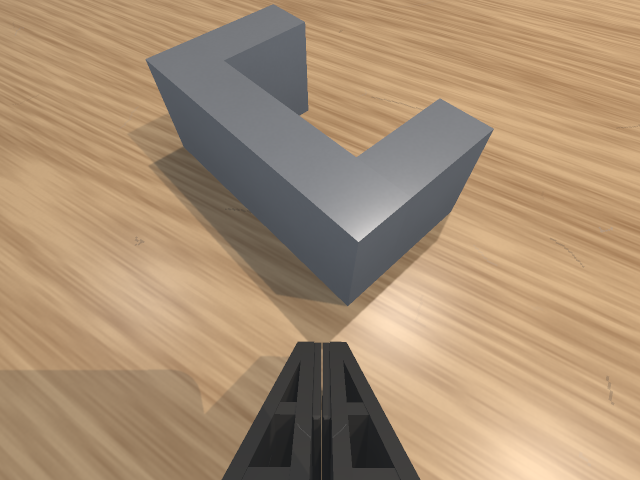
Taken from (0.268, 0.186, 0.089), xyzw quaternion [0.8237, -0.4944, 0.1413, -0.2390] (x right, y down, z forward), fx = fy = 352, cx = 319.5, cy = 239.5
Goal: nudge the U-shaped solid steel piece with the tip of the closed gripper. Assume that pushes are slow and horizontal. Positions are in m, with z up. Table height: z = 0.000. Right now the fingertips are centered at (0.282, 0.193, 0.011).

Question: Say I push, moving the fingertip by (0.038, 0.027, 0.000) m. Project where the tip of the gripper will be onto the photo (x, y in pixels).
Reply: (299, 201)

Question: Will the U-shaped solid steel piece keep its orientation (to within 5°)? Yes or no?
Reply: No
